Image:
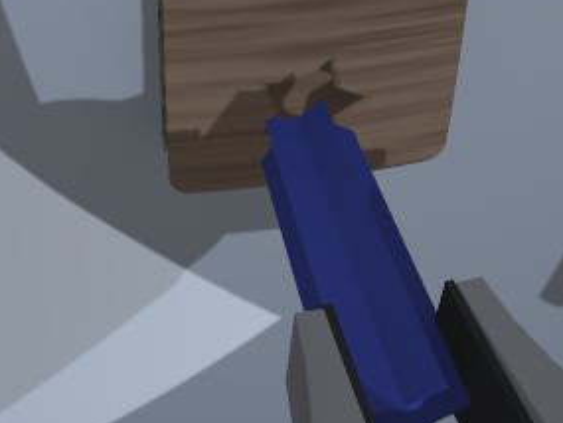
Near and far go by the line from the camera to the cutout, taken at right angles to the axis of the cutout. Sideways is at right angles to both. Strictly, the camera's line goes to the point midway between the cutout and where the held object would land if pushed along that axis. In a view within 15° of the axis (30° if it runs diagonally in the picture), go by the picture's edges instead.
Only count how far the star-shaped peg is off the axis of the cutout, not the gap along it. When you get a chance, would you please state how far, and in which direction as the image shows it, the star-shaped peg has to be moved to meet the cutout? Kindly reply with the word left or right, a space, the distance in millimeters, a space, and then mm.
right 3.4 mm
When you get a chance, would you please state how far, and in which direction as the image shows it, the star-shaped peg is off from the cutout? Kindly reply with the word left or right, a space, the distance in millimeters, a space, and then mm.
left 3.4 mm
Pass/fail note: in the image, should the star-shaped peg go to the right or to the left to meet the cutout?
To the right
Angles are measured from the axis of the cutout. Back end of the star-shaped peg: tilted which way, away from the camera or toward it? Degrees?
Away from the camera, 4°
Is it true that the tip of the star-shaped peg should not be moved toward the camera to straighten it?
Yes
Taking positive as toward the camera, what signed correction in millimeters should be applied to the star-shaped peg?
-4.8 mm
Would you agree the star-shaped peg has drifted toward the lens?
Yes
